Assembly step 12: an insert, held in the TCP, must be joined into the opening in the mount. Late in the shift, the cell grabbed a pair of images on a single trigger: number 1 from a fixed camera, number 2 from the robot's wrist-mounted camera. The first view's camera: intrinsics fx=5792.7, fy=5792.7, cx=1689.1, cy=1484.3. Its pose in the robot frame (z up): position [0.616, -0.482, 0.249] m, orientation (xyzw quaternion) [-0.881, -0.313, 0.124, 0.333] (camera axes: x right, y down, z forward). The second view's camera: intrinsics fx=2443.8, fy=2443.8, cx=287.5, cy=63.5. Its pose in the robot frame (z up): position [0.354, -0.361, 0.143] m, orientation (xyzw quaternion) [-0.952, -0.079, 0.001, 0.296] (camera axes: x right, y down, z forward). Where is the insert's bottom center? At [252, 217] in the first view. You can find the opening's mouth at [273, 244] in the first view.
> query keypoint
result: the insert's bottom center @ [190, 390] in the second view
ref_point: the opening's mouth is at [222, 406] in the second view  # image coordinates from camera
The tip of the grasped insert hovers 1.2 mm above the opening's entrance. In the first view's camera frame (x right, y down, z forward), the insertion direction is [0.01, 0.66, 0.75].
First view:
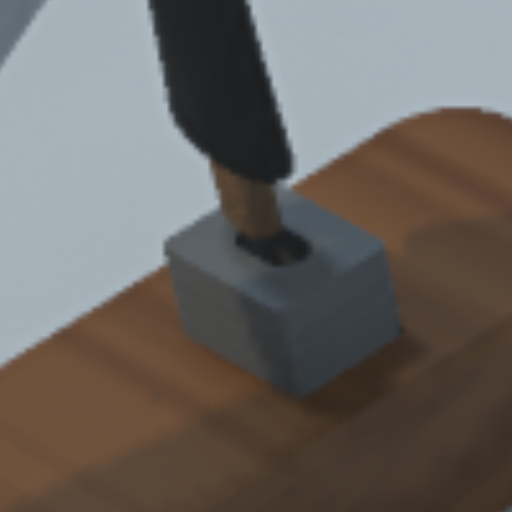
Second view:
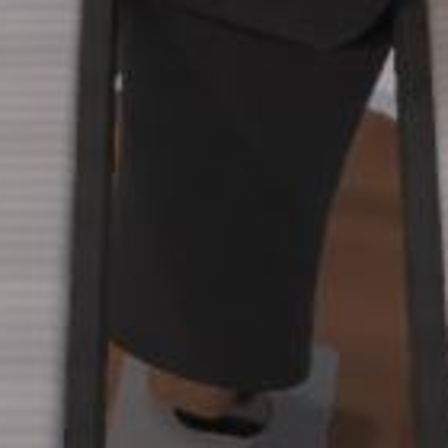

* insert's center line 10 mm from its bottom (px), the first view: [221, 95]
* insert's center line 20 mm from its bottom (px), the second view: [217, 223]
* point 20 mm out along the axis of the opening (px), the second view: [232, 220]
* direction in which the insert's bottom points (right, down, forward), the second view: [-0.10, 0.51, 0.85]
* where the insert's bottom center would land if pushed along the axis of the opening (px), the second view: [190, 399]
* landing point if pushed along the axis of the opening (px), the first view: [255, 232]
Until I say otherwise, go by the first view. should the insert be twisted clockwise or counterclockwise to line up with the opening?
counterclockwise
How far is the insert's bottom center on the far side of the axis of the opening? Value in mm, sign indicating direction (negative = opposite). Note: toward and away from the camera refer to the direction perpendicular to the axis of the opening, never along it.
1.6
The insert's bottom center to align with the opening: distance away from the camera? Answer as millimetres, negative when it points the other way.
-1.6
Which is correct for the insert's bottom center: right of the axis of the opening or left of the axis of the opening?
left
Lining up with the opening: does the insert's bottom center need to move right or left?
right
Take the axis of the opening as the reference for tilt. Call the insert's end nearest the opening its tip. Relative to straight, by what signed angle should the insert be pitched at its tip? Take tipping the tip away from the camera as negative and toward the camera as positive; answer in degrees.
+5°
